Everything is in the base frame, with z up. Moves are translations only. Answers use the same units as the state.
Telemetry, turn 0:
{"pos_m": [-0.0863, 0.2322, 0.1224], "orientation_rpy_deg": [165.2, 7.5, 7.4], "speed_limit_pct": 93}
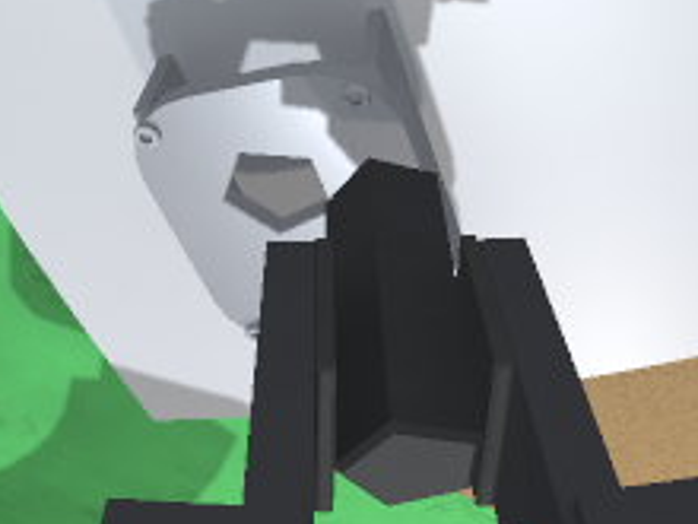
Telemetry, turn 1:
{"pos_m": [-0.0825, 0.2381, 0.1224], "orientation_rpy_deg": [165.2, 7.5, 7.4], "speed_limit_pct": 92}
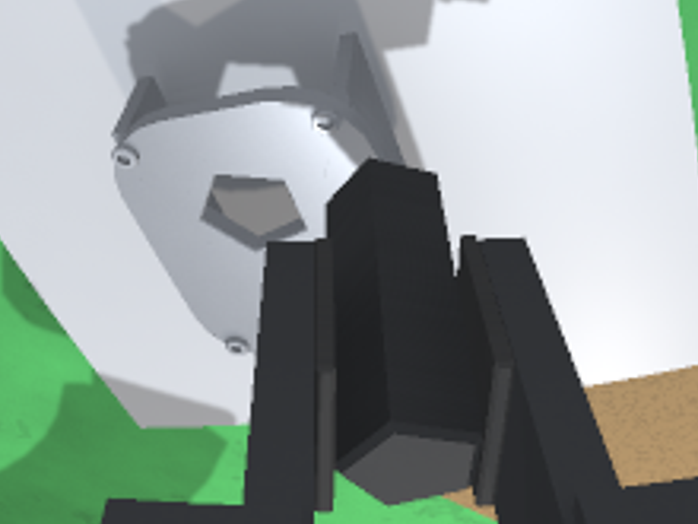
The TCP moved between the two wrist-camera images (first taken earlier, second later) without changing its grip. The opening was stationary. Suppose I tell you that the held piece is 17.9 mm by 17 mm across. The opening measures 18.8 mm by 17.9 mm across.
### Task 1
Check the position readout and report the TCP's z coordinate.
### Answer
0.1224 m
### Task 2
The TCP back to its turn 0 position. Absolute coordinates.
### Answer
[-0.0863, 0.2322, 0.1224]
